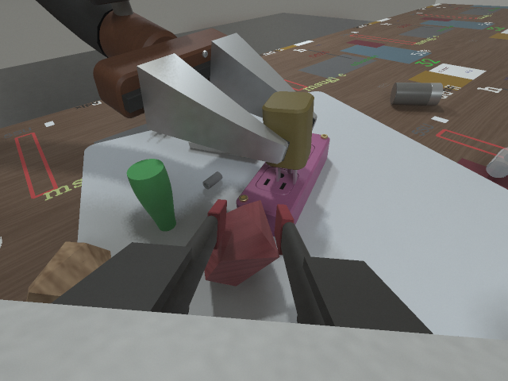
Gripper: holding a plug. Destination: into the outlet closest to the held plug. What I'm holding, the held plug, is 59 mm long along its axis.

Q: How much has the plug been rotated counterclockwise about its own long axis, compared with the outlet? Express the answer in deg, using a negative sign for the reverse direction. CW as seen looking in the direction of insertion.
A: 6
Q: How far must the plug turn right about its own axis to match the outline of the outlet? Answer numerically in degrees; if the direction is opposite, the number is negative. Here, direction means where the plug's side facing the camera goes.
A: -6
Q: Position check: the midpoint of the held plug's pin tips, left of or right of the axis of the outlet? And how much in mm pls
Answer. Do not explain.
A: 8 mm right
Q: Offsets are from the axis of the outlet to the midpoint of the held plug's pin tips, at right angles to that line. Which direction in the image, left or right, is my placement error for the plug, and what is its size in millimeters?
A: Right, 8 mm
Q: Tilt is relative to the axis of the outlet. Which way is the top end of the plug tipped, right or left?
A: It's tipped left.
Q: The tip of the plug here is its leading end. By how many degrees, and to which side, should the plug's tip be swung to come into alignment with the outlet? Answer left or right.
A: 2 degrees, left
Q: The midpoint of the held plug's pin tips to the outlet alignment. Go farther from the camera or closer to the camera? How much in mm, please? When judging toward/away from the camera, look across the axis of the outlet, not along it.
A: 4 mm closer
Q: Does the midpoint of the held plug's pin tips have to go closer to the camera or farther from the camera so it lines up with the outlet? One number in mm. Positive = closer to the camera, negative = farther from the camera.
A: 4
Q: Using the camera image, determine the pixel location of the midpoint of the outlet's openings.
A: (277, 179)
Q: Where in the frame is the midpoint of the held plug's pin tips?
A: (288, 176)
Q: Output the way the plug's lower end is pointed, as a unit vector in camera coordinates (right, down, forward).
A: [0.08, 0.76, 0.64]
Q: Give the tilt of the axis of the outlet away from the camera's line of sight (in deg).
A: 51
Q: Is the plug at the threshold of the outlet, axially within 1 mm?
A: Yes
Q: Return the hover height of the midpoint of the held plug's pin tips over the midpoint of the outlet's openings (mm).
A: 0
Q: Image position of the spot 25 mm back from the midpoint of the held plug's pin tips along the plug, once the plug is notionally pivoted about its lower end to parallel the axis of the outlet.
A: (289, 148)
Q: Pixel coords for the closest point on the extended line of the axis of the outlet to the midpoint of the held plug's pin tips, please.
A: (277, 179)
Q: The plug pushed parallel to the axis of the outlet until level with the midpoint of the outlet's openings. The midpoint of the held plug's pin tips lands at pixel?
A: (288, 177)
